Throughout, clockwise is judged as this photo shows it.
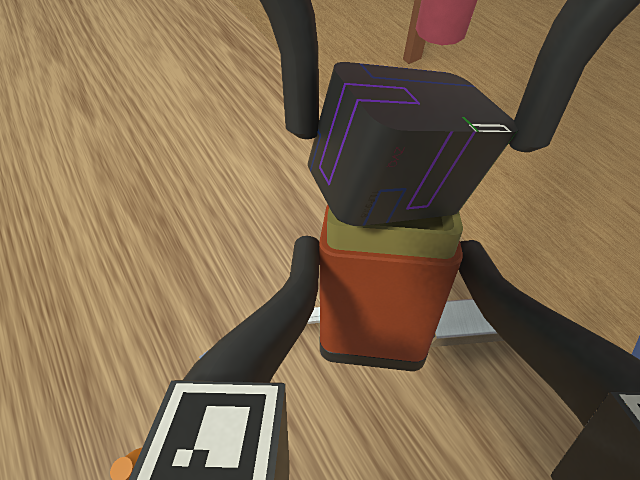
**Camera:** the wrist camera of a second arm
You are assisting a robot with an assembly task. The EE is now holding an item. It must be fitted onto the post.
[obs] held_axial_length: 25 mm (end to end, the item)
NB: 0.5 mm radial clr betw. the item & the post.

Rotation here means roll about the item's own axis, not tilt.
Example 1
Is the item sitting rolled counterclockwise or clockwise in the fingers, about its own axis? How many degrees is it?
counterclockwise, 29.2°
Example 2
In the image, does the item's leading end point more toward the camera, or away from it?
away
